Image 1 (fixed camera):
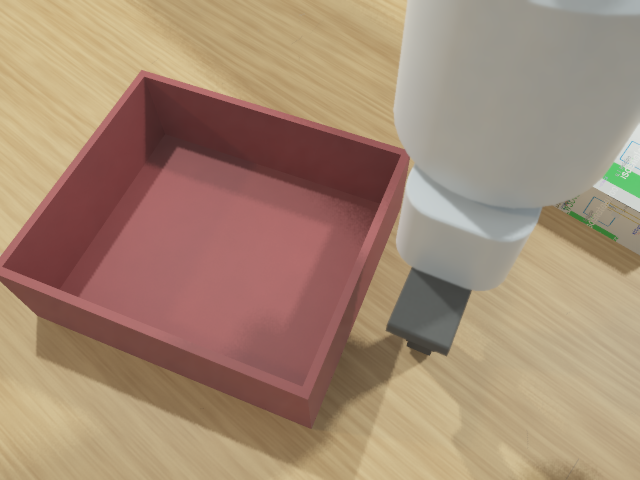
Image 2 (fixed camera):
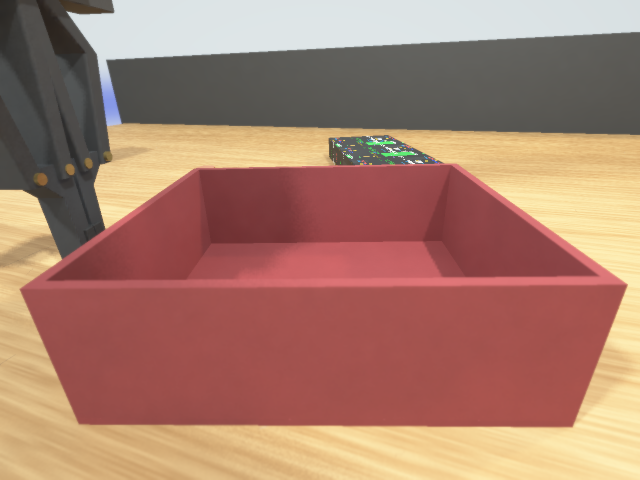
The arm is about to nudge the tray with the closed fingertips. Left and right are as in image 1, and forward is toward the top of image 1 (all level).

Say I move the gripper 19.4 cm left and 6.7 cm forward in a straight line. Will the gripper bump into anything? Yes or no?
Yes
